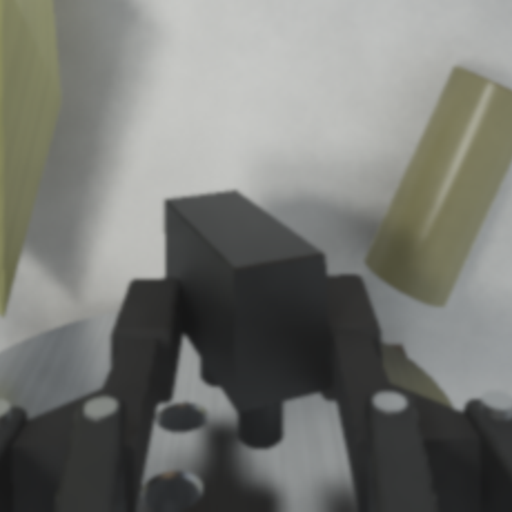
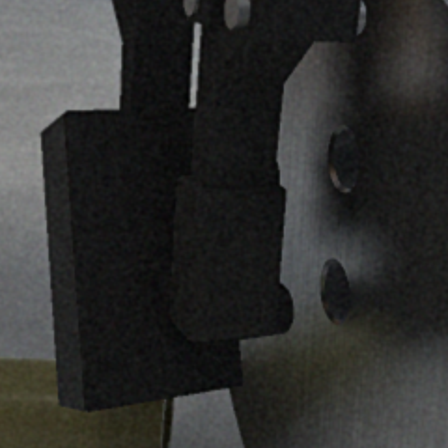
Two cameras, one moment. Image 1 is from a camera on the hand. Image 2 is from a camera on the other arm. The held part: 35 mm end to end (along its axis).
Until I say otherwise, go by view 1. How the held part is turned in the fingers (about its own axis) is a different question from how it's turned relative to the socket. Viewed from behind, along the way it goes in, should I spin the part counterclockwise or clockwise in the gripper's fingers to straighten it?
clockwise
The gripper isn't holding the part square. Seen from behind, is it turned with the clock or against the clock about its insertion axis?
It's turned against the clock.
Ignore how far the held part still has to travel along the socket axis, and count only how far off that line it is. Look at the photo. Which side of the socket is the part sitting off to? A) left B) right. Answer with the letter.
B
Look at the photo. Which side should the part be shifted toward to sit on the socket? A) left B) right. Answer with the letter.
A
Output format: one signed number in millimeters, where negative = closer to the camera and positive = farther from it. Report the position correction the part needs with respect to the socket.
-4.8
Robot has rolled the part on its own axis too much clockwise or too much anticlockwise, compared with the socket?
anticlockwise
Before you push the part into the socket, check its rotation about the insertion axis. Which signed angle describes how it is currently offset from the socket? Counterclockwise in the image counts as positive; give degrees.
+21°
